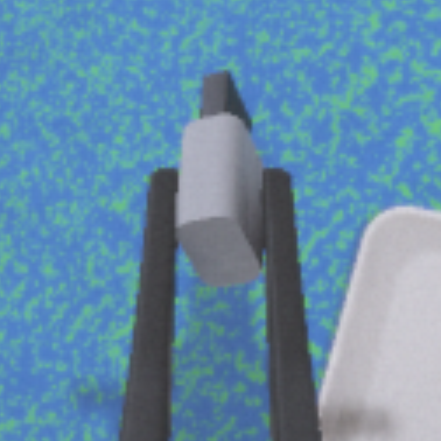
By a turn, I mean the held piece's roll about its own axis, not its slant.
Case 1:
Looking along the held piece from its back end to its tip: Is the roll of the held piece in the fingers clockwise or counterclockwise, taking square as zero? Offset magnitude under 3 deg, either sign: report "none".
Counterclockwise
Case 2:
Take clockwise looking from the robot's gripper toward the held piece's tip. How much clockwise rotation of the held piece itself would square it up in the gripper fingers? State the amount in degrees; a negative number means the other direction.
20
